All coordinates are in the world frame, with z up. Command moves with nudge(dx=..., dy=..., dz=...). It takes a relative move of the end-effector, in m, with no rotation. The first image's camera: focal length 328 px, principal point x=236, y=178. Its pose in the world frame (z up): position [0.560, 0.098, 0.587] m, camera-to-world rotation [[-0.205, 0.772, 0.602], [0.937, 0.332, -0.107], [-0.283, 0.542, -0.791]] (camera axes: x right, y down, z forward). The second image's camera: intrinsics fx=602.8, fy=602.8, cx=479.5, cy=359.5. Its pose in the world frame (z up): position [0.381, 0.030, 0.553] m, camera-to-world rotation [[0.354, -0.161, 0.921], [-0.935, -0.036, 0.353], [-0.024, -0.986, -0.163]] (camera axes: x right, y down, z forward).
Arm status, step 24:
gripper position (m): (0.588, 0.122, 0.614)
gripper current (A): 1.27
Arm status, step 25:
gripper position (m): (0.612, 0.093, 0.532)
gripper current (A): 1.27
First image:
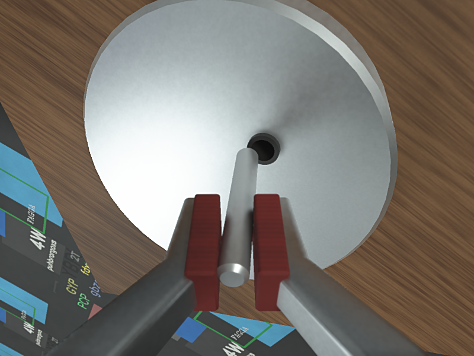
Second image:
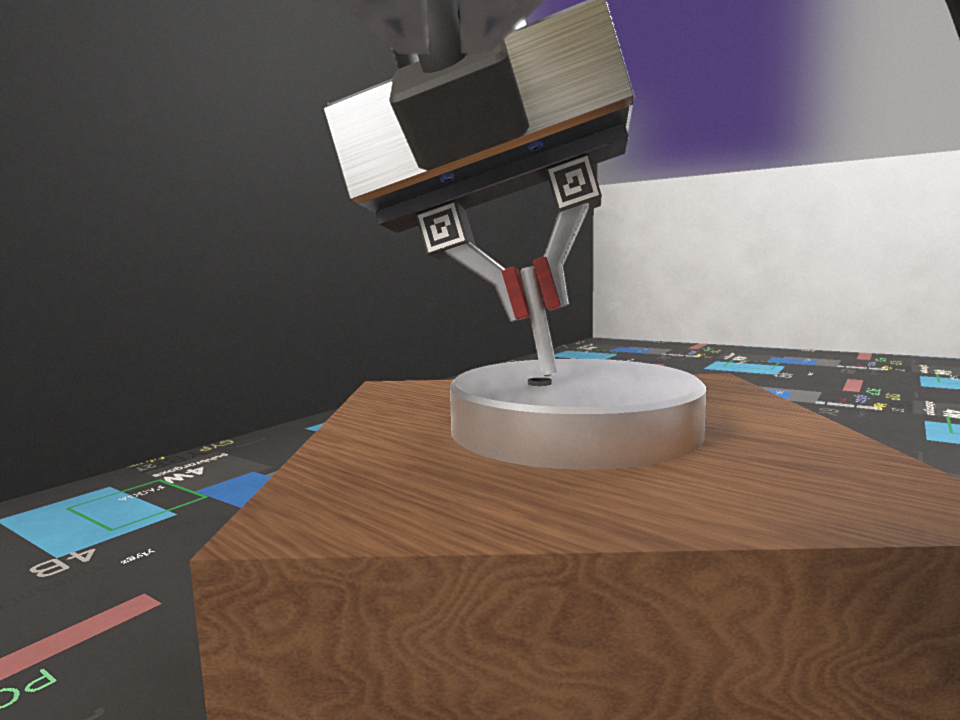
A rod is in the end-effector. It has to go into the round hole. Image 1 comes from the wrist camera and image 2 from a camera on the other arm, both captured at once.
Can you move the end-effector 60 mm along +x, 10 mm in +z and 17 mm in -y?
nudge(dx=0.060, dy=-0.017, dz=0.010)

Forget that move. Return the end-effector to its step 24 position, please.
nudge(dx=-0.024, dy=0.029, dz=0.082)

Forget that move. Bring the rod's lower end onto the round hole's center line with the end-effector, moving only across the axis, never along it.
nudge(dx=-0.002, dy=0.004, dz=0.000)
